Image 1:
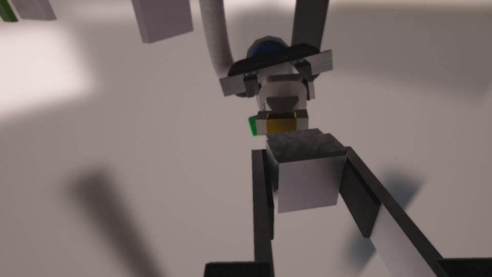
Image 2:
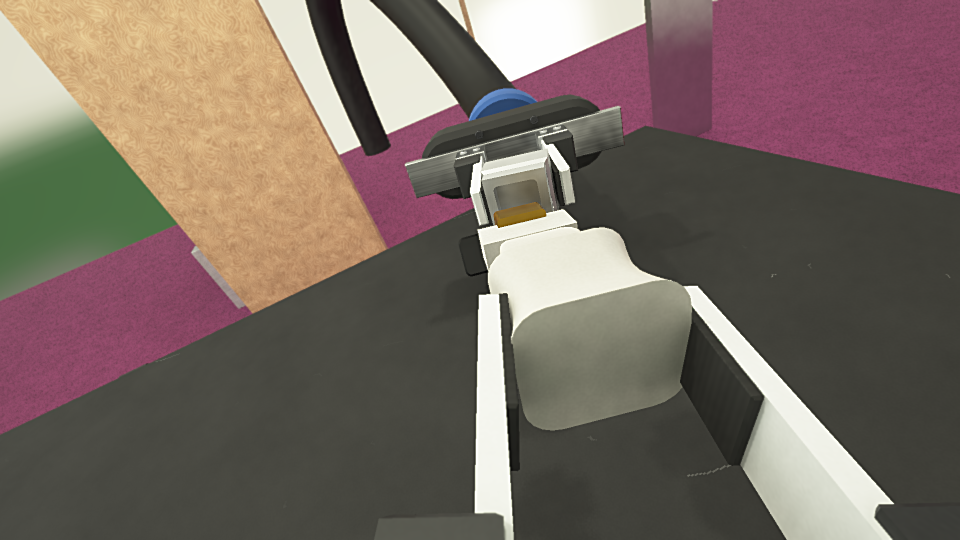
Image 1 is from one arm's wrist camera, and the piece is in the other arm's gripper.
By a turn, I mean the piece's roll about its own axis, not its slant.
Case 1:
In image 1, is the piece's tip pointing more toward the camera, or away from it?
toward
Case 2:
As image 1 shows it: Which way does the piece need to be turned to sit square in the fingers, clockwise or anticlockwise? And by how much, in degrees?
anticlockwise, 8°
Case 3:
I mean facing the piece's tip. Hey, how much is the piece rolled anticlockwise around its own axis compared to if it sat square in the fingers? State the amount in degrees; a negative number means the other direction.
-8
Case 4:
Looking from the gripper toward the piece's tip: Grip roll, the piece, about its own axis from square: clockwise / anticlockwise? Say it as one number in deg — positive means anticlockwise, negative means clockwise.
+8
